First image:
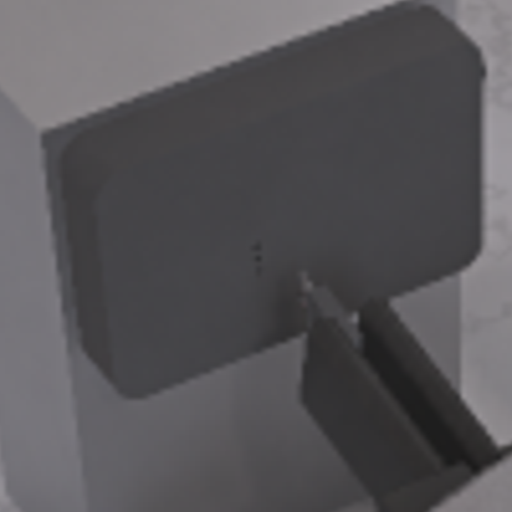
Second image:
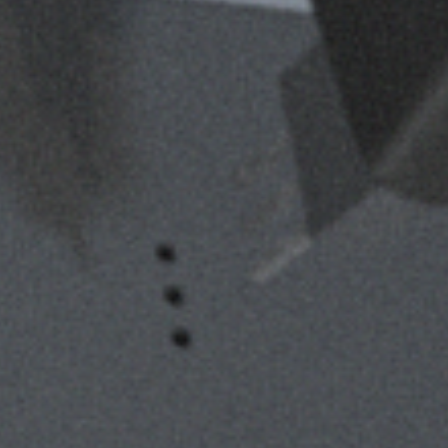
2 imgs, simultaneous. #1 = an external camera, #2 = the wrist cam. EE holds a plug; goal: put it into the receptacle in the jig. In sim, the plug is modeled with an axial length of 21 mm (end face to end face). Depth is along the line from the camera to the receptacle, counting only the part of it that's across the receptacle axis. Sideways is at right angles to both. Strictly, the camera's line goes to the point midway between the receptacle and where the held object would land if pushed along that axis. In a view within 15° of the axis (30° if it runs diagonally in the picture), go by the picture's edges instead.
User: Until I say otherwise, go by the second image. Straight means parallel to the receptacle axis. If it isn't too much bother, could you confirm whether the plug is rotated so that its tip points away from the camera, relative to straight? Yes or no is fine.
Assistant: No
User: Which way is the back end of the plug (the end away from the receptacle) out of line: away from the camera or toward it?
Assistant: Away from the camera
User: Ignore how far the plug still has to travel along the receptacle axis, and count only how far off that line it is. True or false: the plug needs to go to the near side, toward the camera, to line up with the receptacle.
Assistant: False
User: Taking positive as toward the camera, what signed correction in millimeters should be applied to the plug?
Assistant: -2 mm
